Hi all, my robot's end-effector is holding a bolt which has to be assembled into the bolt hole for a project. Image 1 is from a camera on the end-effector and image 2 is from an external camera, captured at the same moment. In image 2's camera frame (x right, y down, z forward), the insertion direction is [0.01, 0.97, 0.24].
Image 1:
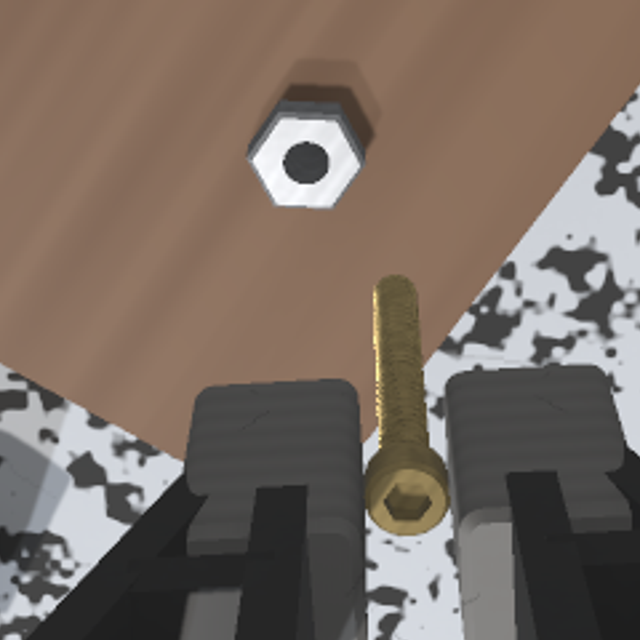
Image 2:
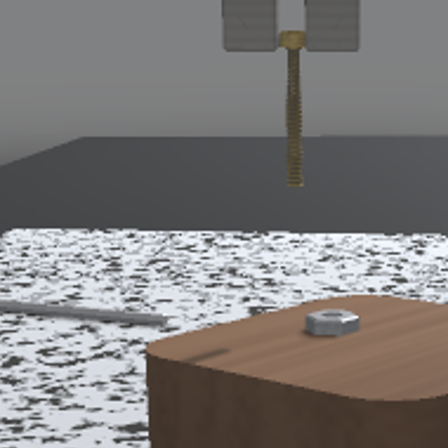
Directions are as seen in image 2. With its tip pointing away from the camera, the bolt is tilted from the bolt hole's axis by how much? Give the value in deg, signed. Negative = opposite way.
3

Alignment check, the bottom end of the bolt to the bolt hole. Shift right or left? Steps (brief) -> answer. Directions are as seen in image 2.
Tip at [294, 185], bolt hole at [332, 314]
Gap along the axis ≈ 22.8 mm
Pushed straight in, it lands at [296, 314]
Its miss has a component of 35.2 px left
Scale that way ≈ 5.65 px/mm
Offset = 35.2 / 5.65 = 6.2 mm
Answer: right

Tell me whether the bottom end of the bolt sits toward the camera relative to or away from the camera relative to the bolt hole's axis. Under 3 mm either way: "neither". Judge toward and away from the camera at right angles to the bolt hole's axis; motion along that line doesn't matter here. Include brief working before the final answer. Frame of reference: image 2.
Image 2: tip at [294, 185], bolt hole at [332, 314]
Image 1: tip at [395, 292], bolt hole at [306, 163]
Let g be the gap along the axis, d the offset away from image 2's camera, and s the offset to the right in image 2
s ≈ -6.2 mm
In image 2 it looks 22.4 mm out along the axis: 0.98 g + 0.21 d = 22.4
In image 1 it looks 8.7 mm out along the axis: 0.4 g + 0.9 d + 0.14 s = 8.7
Solving: g = 22.7 mm, d = 0.5 mm
Answer: neither
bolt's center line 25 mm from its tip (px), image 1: [407, 491]
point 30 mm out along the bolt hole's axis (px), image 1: [302, 352]
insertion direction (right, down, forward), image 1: [-0.03, -0.36, 0.93]
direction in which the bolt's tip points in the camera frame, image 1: [-0.02, -0.31, 0.95]
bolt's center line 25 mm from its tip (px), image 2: [293, 38]
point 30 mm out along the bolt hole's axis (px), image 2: [330, 143]
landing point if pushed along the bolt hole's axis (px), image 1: [384, 158]
